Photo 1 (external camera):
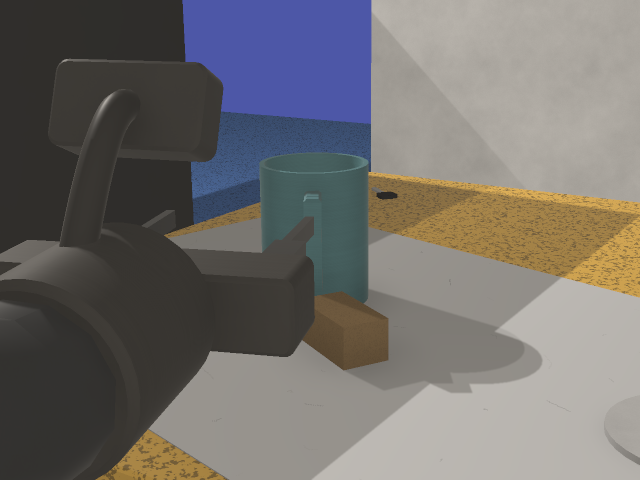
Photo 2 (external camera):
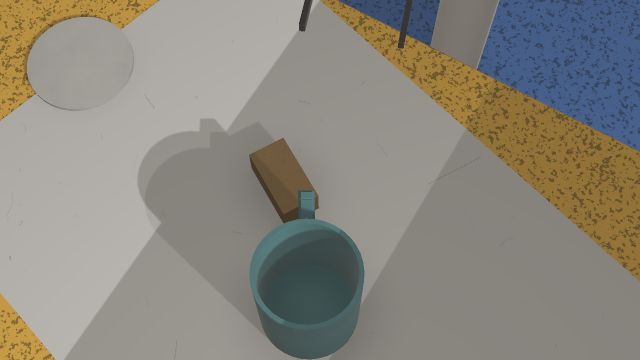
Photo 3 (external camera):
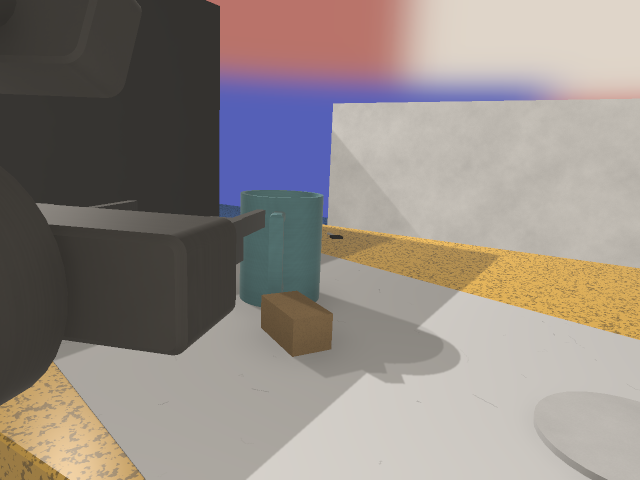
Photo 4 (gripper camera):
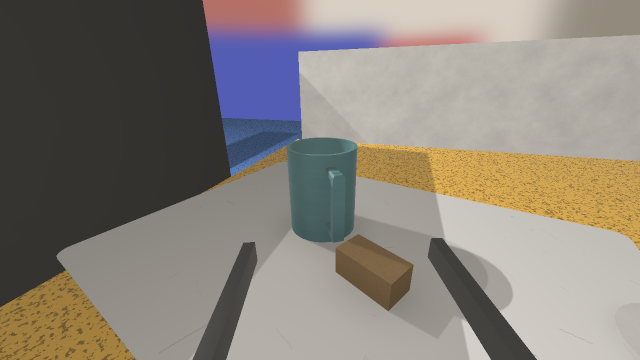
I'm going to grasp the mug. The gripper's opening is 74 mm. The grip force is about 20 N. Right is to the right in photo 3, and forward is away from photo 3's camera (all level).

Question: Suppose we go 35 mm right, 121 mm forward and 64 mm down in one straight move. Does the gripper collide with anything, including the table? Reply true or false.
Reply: false
